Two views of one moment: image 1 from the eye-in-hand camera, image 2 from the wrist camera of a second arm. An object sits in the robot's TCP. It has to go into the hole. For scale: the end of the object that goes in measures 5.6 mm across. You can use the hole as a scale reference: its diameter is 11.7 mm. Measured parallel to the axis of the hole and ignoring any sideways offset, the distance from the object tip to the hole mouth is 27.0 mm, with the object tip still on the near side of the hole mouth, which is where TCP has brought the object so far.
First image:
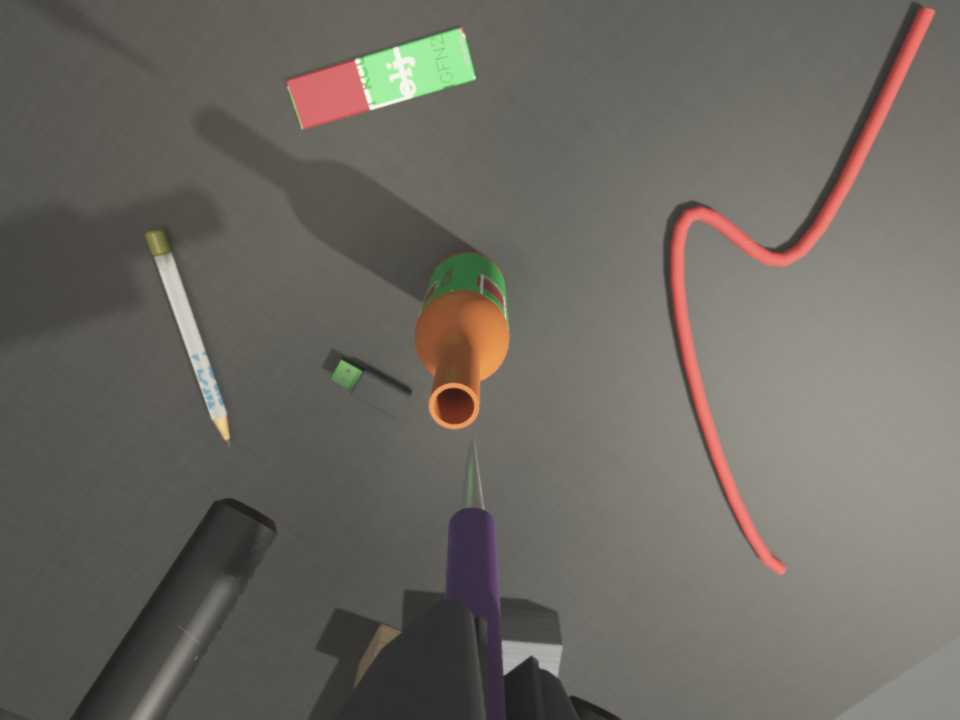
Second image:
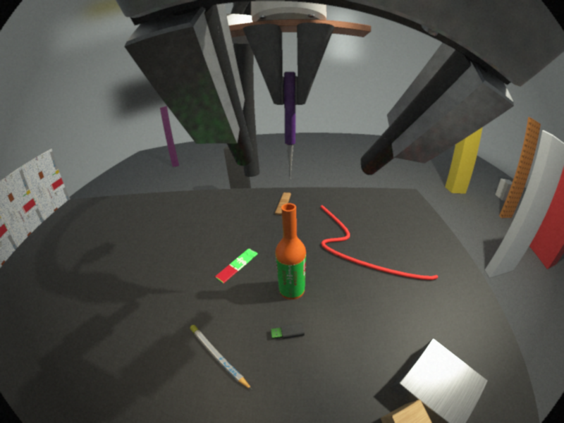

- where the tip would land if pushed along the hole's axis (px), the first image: (474, 395)
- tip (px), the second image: (290, 179)
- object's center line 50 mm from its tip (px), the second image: (290, 126)
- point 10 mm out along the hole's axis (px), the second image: (288, 198)
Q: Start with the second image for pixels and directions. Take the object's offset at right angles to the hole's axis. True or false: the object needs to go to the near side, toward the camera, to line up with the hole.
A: True
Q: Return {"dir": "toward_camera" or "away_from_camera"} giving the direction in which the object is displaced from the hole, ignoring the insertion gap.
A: {"dir": "away_from_camera"}
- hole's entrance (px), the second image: (288, 207)
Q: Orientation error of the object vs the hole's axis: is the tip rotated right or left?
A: left
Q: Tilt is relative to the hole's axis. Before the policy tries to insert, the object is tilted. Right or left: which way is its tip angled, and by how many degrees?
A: Left, 2.3 degrees
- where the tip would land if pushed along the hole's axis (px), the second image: (290, 203)
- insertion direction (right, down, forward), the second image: [0.05, 0.84, 0.54]
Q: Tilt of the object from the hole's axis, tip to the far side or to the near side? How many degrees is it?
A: far side, 0.8 deg
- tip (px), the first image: (472, 439)
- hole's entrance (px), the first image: (454, 406)
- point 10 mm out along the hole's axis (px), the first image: (452, 421)
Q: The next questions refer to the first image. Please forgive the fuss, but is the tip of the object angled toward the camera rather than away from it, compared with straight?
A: Yes
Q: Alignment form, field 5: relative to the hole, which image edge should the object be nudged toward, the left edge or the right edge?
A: Left edge
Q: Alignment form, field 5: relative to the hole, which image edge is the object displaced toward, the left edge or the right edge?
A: Right edge
